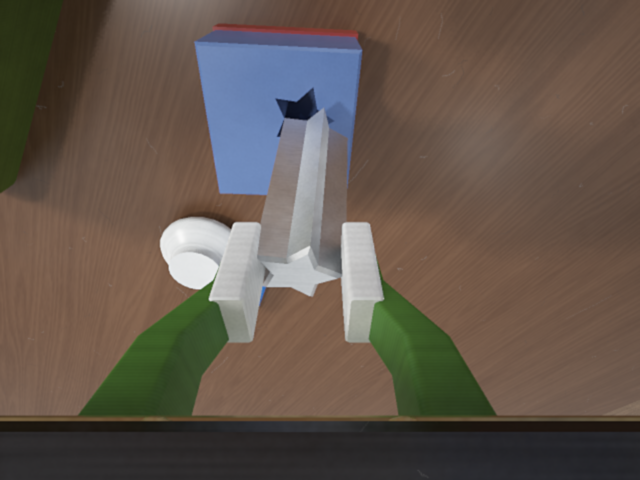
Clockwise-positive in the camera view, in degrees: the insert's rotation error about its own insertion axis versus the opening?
-3°

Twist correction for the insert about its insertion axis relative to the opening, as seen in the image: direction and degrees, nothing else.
clockwise 3°

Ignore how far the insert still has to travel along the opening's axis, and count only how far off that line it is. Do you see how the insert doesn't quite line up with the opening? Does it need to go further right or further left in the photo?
It needs to go further left.

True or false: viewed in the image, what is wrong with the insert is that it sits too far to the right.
True

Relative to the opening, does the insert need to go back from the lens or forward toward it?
Forward toward the lens, 2 mm.

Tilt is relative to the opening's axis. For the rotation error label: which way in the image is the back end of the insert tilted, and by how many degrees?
Left, 2°

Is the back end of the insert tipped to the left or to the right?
left

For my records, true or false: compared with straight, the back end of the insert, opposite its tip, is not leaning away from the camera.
False
